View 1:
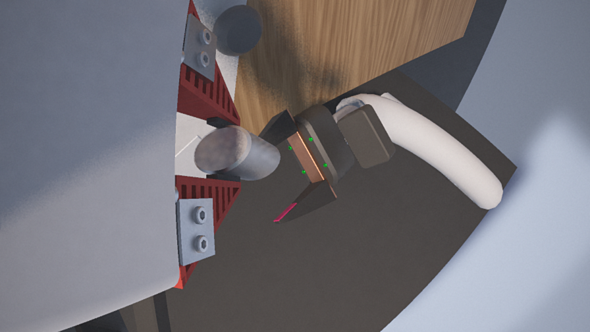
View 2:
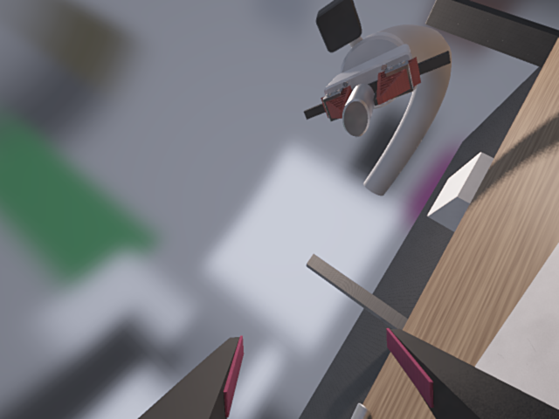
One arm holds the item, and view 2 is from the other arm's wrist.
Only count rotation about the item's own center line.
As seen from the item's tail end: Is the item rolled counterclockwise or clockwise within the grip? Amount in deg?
Counterclockwise, 15.6°
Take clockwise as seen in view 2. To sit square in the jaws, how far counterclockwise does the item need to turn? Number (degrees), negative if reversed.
+15.6
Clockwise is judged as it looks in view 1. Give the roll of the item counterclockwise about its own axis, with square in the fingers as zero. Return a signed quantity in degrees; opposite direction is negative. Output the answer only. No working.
+15.6
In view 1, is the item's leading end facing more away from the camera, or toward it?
Away
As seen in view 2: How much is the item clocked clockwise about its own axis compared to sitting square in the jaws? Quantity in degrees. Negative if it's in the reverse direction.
+15.6
